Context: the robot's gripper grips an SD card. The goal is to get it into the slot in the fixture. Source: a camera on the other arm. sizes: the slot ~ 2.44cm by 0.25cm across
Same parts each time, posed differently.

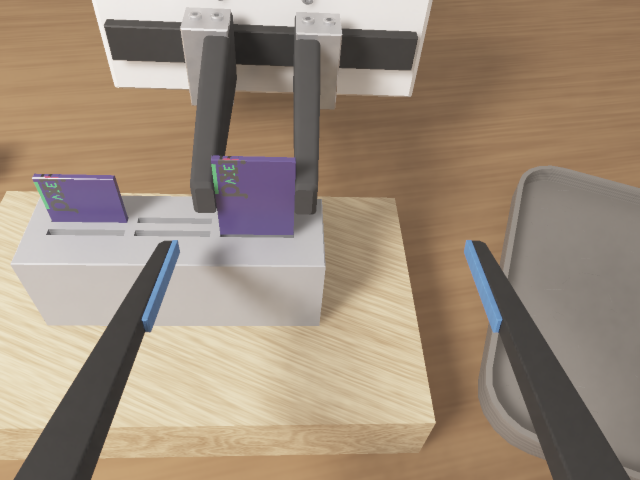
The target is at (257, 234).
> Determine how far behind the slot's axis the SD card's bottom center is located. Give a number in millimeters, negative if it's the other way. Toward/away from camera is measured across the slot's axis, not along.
0
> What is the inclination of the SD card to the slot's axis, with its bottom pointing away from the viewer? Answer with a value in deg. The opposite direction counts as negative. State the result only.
0
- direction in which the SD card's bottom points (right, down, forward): [-0.06, 0.66, 0.75]

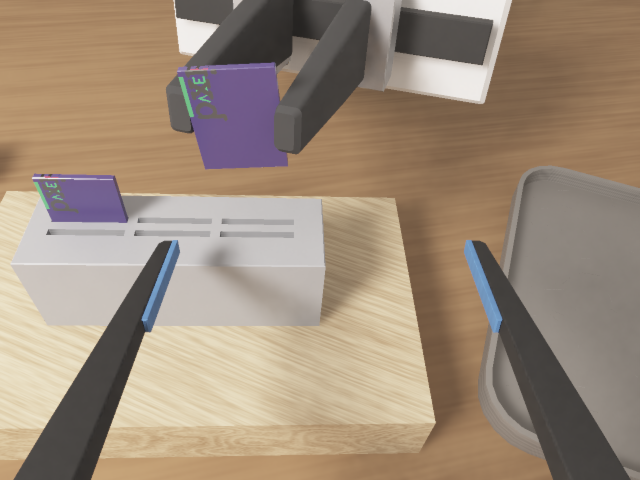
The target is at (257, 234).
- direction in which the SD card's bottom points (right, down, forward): [0.05, 0.66, 0.75]

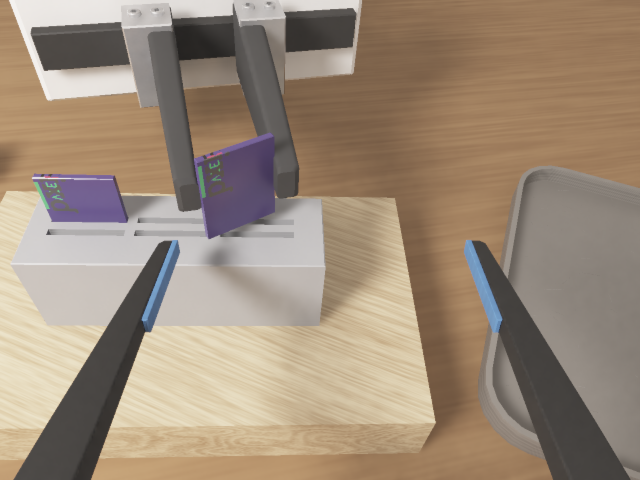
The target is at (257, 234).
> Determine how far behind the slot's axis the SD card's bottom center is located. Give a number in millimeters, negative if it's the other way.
1
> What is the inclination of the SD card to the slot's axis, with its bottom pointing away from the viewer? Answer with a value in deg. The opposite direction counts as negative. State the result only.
0
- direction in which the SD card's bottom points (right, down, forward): [-0.06, 0.66, 0.75]

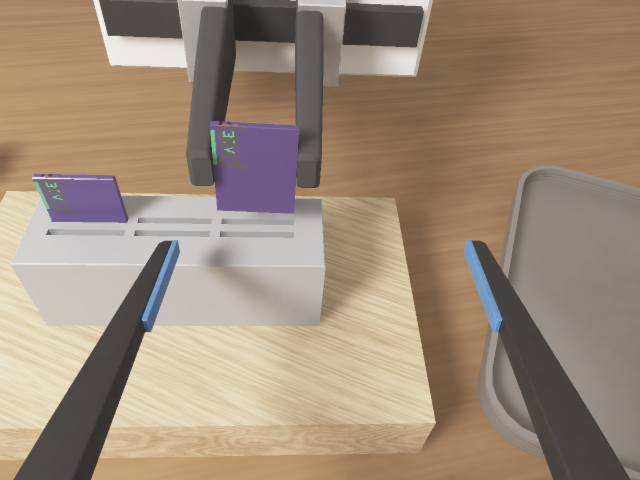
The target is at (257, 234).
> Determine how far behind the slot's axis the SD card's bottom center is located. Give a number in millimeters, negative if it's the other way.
0
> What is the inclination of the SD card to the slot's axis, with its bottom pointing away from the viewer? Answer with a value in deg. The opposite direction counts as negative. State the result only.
-2
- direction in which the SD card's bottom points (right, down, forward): [-0.08, 0.69, 0.72]

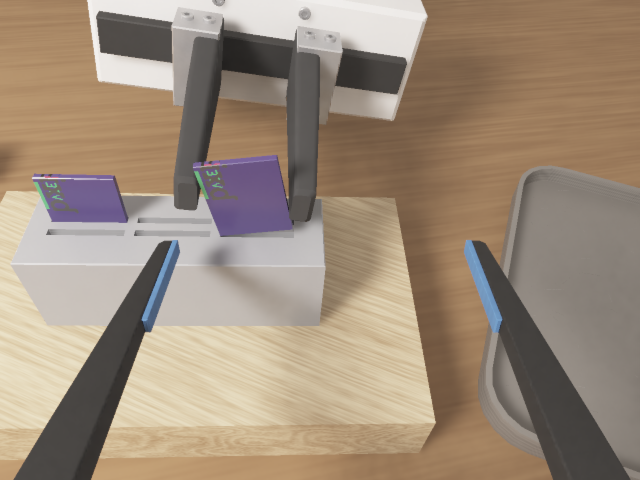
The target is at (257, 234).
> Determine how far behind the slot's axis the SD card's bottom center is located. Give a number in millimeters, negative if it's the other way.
0
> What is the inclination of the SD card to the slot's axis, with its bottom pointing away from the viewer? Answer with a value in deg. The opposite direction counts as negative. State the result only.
3
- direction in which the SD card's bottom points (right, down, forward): [0.09, 0.60, 0.79]

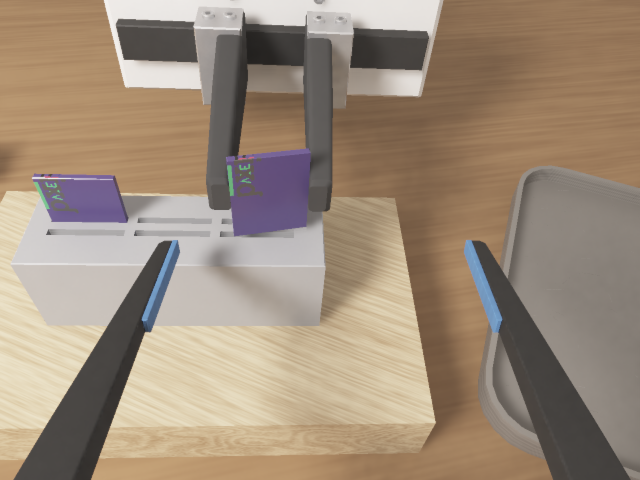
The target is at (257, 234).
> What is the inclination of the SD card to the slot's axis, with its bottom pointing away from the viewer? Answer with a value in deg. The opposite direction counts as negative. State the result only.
0
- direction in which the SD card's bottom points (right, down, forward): [-0.06, 0.66, 0.75]
